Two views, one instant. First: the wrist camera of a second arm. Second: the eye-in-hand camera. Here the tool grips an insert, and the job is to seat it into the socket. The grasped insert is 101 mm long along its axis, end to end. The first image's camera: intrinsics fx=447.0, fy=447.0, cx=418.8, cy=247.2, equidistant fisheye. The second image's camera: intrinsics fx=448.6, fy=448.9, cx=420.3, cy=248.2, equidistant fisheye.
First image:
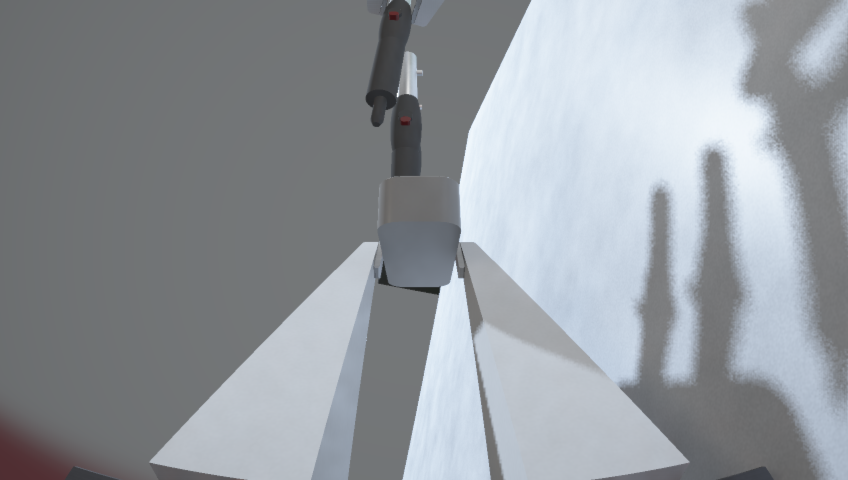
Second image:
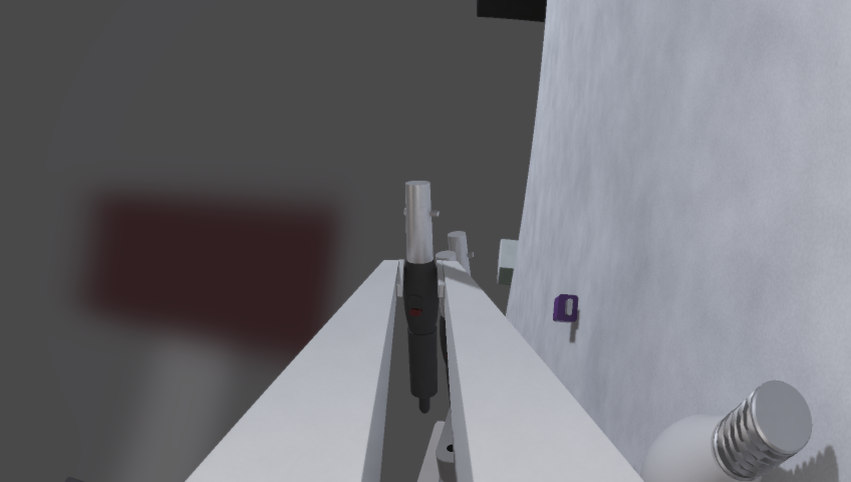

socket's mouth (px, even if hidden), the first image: [402, 189]
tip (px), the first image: [376, 124]
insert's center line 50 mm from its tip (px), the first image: [393, 36]
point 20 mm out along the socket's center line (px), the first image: [403, 140]
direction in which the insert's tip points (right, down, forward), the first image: [-0.09, 0.91, -0.41]
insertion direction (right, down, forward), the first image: [0.00, 0.93, -0.37]
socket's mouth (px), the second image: [451, 448]
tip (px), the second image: [424, 411]
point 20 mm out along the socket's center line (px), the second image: [448, 418]
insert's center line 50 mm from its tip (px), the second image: [421, 312]
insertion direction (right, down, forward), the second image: [0.12, 0.93, 0.35]
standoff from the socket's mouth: 25 mm
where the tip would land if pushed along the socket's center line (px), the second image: [431, 450]
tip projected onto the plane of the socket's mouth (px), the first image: [372, 186]
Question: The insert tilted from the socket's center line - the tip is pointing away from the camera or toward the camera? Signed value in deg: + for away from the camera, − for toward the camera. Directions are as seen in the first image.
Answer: -2
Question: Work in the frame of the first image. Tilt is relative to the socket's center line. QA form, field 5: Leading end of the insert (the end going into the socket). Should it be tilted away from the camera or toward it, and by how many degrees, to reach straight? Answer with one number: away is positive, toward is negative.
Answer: 2°
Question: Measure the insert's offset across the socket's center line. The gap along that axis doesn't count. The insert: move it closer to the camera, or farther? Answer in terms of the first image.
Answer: Farther
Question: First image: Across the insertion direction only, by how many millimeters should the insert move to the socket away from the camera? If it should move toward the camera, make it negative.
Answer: +2 mm
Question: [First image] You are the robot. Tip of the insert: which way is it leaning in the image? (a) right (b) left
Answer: b
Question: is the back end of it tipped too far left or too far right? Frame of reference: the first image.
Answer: right
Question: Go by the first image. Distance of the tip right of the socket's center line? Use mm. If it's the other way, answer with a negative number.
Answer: -10
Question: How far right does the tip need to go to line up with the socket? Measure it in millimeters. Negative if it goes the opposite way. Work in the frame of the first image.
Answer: 10
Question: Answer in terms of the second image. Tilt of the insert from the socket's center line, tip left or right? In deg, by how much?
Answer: left, 5 degrees
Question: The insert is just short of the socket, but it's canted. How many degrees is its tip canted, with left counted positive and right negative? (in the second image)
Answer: +5°
